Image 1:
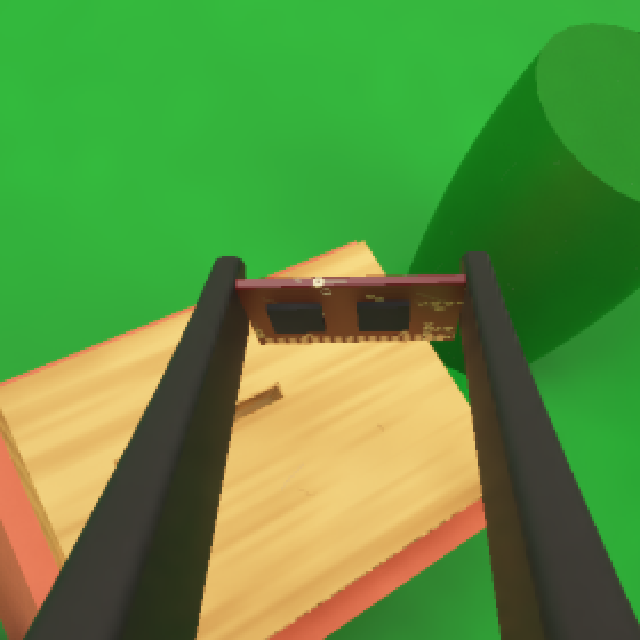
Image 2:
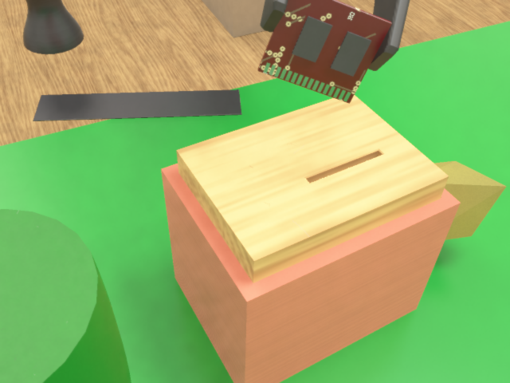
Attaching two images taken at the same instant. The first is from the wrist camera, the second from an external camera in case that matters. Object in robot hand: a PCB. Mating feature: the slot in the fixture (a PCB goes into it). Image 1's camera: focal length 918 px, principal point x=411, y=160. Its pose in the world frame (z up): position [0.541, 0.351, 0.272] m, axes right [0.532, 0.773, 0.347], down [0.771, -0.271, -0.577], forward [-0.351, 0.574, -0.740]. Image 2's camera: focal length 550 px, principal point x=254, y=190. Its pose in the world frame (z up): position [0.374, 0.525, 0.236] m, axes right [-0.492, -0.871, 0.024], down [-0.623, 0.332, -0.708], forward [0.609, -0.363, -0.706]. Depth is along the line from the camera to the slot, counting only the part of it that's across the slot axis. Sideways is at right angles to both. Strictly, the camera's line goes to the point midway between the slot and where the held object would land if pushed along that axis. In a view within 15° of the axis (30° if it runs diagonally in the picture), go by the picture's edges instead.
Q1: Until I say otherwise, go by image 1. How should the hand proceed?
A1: Tilt the PCB's top 12.3 degrees right and 18.0 degrees away from the camera, pivoting on its bottom. Turn it 30.7 degrees counterclockwise, as seen from its top. Shift the PCB 16 mm left and 12 mm toward the camera. Then slide it straight in.
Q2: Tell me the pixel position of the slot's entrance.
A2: x=204, y=427
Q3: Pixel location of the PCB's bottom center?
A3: x=357, y=338
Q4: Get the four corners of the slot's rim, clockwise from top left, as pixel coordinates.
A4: x=116, y=461, x=277, y=384, x=284, y=396, x=122, y=475
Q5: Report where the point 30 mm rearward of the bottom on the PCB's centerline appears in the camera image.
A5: x=351, y=281
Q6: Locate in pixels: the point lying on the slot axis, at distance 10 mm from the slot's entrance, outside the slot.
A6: x=213, y=408
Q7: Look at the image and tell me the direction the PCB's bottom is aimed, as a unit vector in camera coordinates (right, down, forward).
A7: [-0.02, 0.45, 0.89]
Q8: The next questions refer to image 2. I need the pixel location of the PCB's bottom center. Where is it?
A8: x=304, y=86
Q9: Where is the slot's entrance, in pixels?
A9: x=345, y=165
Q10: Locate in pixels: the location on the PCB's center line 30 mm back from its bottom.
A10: x=342, y=4
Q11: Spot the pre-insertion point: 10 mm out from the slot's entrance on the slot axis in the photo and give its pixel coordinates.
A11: x=349, y=146
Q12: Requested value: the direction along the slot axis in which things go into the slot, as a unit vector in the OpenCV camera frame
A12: [-0.02, 0.71, 0.71]
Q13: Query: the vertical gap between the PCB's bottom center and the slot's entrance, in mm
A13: 39 mm
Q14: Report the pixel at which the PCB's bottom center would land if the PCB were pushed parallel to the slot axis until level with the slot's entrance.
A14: x=295, y=169
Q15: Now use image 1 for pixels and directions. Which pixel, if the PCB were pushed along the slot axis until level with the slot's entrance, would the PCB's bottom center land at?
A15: x=301, y=417
